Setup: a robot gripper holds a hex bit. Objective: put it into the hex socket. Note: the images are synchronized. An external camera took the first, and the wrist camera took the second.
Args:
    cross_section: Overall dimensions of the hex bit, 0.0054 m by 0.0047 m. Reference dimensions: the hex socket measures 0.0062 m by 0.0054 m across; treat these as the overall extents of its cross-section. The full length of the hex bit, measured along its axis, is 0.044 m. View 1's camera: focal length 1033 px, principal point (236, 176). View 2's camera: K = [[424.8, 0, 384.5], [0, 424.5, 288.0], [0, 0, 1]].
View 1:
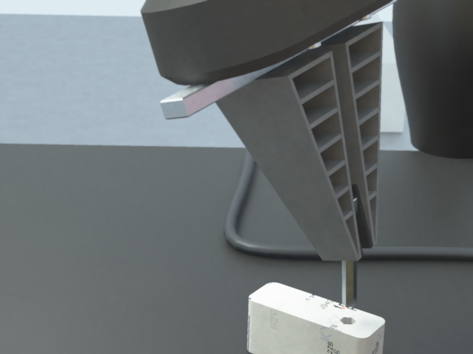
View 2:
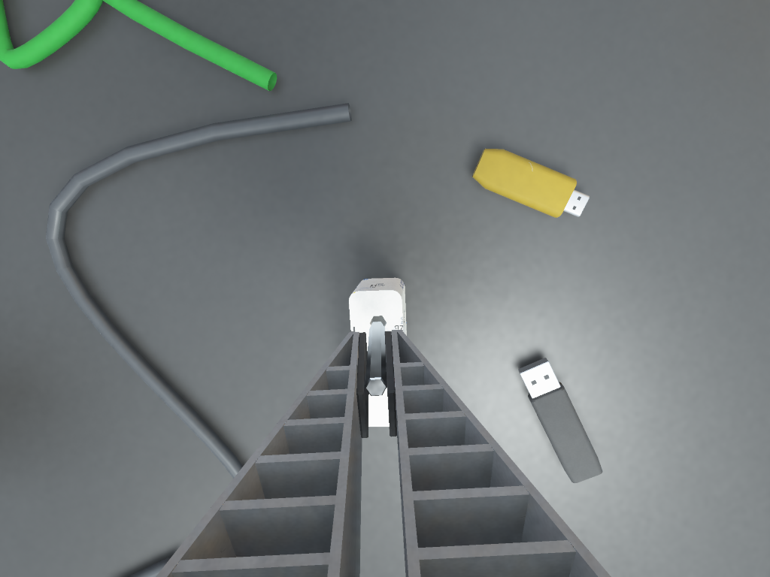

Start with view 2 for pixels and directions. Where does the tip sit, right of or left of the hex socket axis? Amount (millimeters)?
right, 0.2 mm

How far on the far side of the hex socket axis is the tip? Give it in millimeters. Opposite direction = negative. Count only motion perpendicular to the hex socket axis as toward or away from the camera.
-0.6

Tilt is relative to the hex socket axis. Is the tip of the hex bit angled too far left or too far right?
Too far left
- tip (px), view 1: (349, 304)
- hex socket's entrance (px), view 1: (347, 320)
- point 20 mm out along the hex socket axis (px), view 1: (351, 272)
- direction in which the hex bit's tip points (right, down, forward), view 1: [0.05, 0.90, 0.43]
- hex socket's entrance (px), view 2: (378, 323)
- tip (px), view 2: (377, 328)
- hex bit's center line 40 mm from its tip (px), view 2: (376, 379)
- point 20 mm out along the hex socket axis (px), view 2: (371, 341)
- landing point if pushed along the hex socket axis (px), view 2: (379, 321)
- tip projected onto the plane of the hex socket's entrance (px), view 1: (348, 321)
